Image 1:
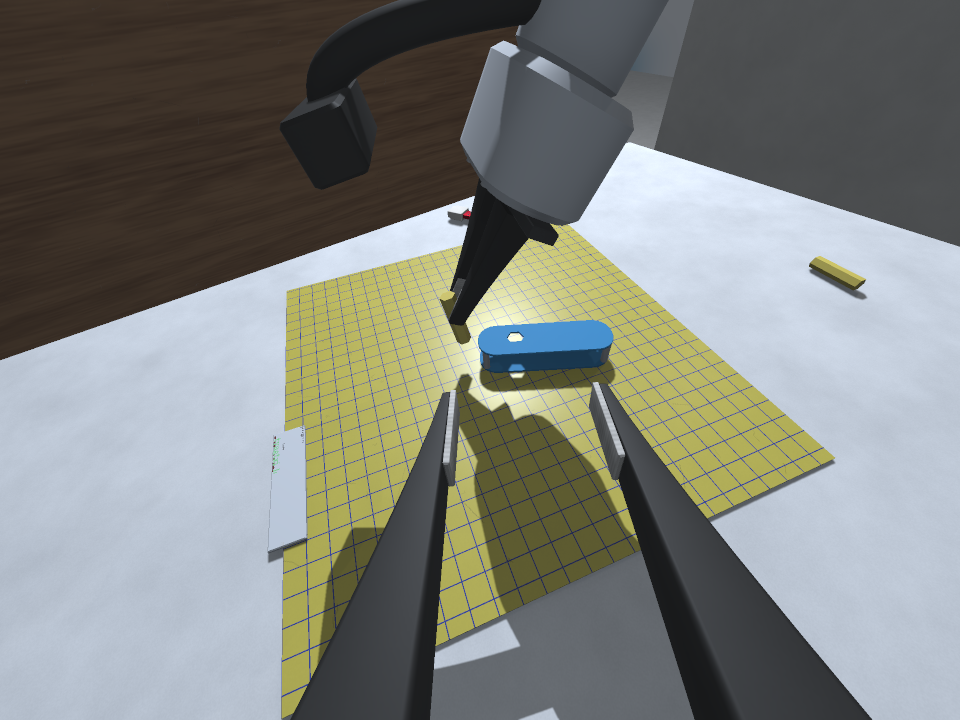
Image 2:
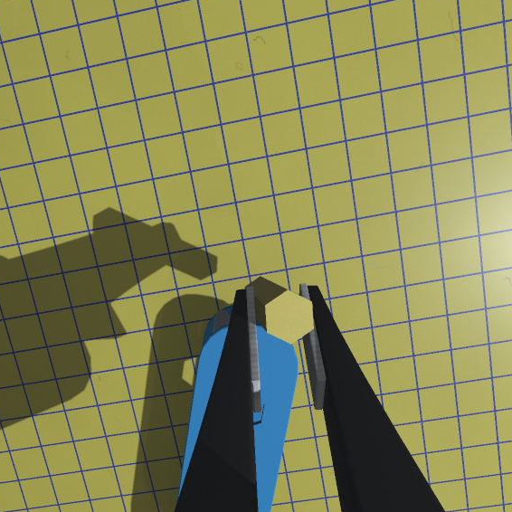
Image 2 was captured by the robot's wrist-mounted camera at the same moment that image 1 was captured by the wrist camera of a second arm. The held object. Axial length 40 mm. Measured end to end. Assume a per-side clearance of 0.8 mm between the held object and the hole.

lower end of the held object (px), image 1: (464,339)
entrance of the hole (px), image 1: (515,337)
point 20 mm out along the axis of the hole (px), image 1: (515,317)
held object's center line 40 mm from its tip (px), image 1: (447,295)
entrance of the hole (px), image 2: (245,410)
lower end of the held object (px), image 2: (261,295)
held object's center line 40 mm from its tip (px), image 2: (289,317)
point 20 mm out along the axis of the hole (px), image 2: (245,449)
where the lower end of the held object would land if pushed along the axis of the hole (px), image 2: (261,293)
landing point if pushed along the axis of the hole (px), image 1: (464,341)
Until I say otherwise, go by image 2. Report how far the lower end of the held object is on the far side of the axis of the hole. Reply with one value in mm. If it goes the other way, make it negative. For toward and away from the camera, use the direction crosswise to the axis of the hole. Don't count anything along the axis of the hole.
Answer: -38
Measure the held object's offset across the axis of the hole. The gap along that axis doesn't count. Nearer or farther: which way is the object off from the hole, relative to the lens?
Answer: Nearer
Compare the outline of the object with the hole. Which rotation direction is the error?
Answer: Counterclockwise
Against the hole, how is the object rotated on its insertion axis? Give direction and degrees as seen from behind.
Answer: Anticlockwise 13°
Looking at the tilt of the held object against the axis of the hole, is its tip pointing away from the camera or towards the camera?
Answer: away
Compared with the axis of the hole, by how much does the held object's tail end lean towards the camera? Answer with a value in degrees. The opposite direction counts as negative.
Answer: 9
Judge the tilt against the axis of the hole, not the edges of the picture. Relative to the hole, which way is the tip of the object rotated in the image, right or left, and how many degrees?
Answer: Left, 6 degrees
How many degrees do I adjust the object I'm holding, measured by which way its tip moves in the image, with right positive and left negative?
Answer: 6°
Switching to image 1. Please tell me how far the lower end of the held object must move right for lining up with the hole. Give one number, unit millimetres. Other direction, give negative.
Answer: 39
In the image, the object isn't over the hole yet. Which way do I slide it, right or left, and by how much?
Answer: Right, 39 mm
